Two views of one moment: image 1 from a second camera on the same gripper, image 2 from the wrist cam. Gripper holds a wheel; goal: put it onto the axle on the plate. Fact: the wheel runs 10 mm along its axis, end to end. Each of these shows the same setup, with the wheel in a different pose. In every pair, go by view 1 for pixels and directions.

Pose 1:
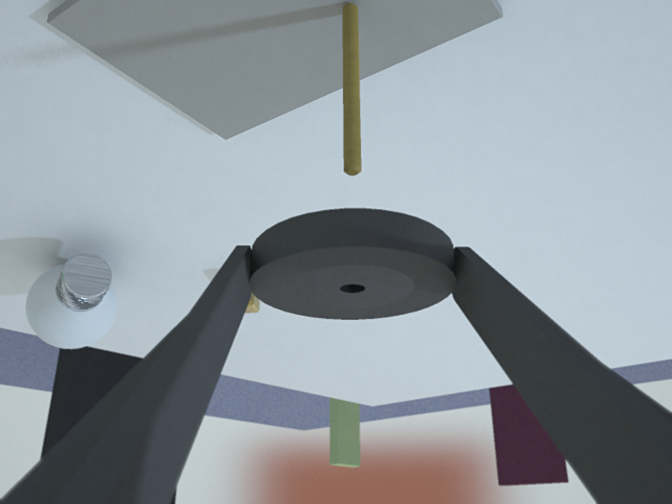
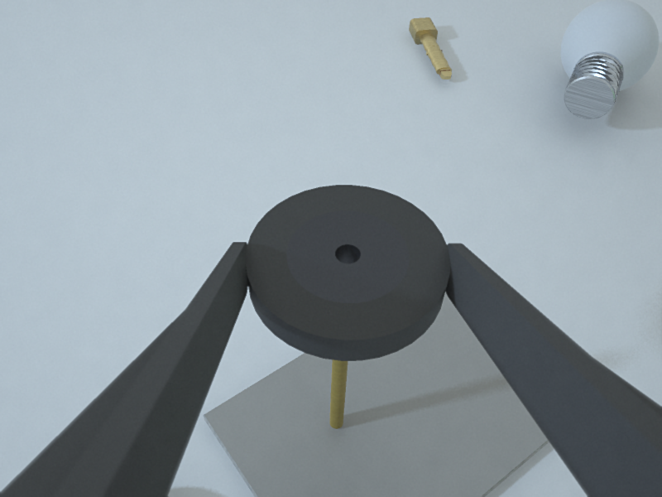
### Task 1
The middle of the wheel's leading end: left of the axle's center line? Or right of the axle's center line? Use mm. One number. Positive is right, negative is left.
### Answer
-0.4

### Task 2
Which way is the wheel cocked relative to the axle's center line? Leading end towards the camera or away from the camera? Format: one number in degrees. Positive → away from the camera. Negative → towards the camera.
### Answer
0.0

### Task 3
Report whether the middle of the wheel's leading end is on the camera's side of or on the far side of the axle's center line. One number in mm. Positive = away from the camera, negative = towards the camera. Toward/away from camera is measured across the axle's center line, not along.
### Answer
0.3

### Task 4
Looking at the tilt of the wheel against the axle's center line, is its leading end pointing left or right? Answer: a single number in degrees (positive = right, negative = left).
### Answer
-0.1
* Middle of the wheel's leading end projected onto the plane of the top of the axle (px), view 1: (351, 173)

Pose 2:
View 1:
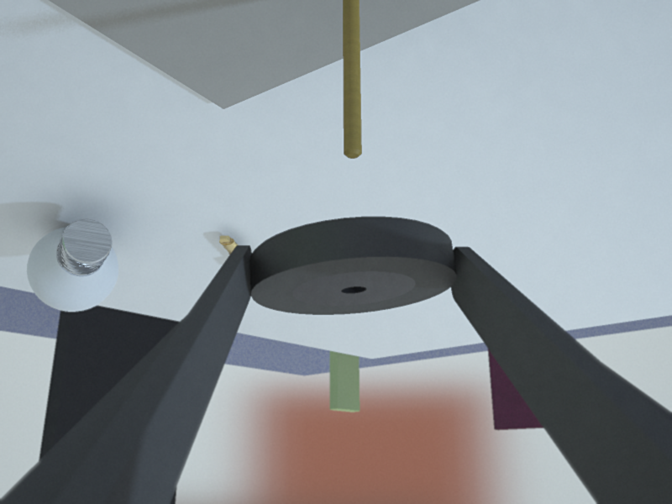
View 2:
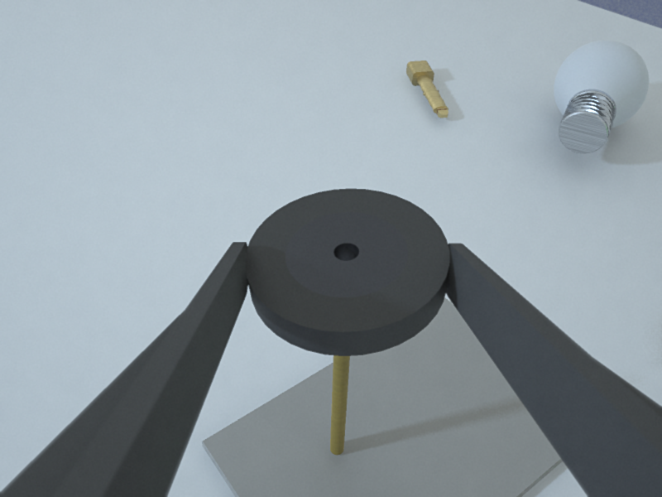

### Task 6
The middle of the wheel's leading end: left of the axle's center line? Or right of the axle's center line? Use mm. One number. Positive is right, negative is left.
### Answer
-0.8

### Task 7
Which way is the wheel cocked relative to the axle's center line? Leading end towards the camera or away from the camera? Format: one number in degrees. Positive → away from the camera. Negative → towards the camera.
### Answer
-0.2

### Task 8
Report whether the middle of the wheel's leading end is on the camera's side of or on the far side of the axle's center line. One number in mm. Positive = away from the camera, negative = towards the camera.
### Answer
1.6

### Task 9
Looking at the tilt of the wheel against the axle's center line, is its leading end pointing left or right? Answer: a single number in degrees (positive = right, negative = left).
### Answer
-4.4
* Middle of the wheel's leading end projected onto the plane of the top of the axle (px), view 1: (349, 158)

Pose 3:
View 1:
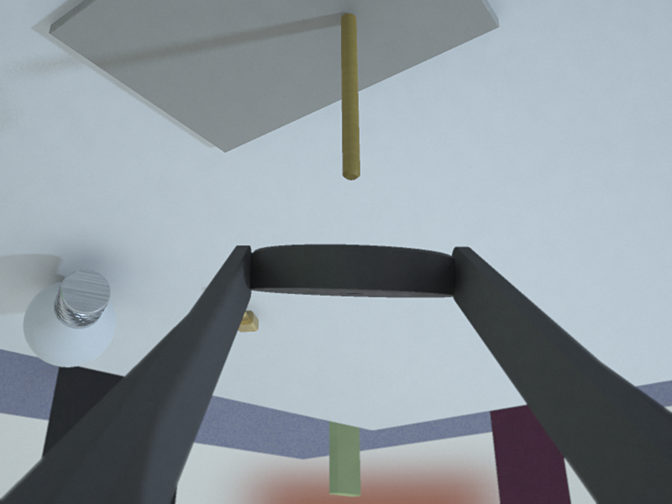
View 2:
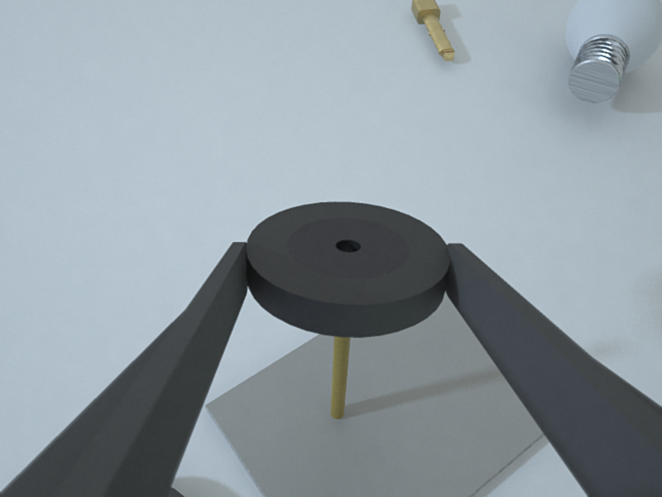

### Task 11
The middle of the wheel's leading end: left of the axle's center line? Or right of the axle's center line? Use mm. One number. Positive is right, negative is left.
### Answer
0.0

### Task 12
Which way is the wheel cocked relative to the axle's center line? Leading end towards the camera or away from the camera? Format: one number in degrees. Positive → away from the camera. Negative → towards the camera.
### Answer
-20.4

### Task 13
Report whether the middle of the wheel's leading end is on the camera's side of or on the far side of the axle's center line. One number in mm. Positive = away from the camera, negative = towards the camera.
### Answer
-0.2

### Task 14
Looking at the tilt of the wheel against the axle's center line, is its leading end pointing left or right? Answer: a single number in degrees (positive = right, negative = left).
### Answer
2.7
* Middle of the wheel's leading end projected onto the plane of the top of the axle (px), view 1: (351, 176)

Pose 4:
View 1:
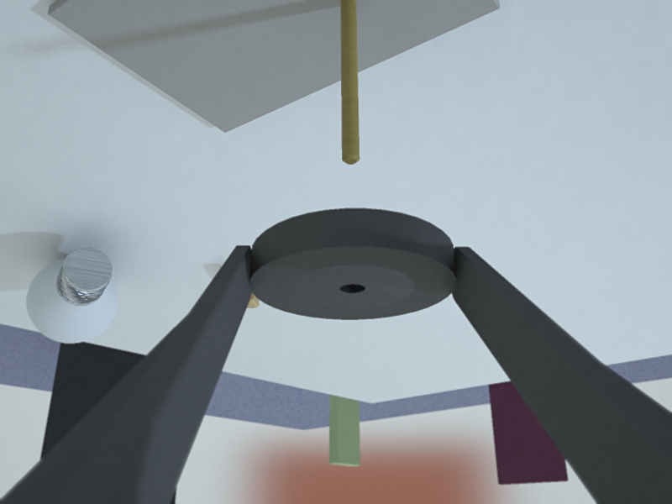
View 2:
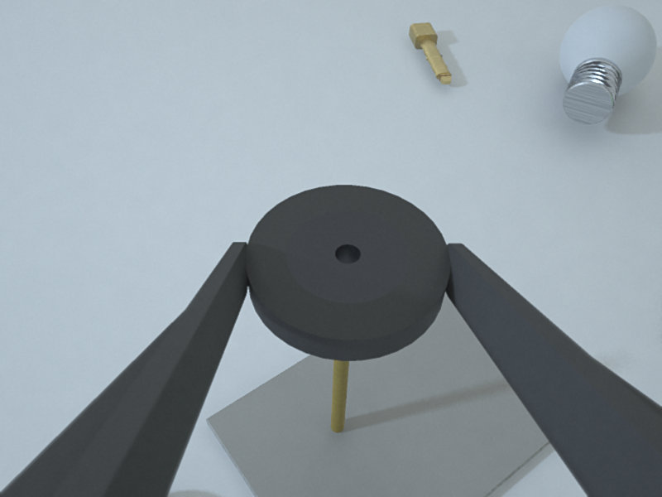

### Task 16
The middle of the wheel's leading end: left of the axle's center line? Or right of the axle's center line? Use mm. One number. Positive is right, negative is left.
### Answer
0.0

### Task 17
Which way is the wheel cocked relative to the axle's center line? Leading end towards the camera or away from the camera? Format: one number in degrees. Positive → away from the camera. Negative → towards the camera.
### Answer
0.0

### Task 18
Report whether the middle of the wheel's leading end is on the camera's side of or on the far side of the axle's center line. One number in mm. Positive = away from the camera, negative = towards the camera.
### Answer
0.0

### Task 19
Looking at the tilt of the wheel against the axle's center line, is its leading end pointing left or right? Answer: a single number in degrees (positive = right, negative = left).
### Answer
0.0
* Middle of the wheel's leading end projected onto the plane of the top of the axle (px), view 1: (350, 161)

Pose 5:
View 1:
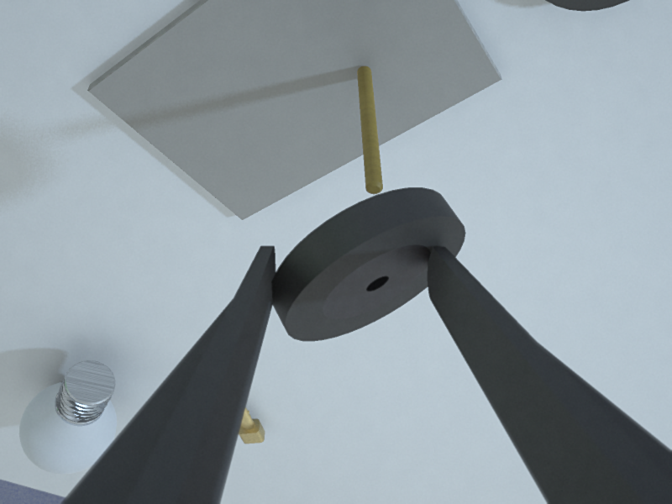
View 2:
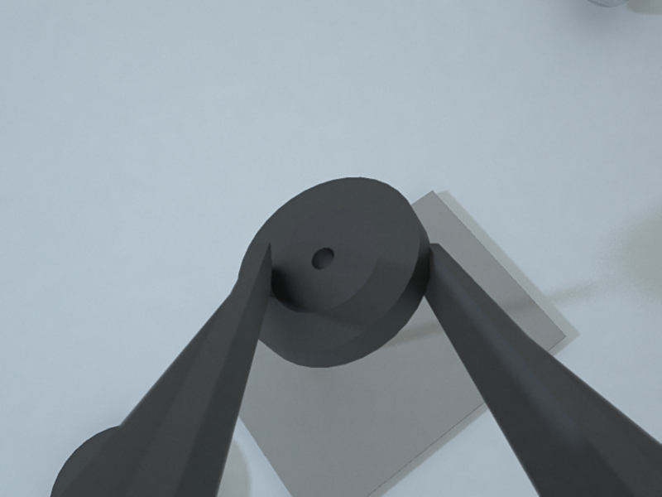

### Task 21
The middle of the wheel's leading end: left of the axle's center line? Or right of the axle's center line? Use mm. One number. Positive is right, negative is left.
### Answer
-5.3

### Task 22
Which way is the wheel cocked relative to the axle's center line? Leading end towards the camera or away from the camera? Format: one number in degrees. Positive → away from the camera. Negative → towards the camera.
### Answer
-14.6

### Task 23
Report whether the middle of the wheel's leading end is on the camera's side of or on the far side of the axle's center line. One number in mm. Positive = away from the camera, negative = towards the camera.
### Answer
-0.5

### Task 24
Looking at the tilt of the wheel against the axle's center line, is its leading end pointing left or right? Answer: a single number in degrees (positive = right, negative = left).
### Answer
-25.3
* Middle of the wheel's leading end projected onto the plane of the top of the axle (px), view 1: (355, 190)
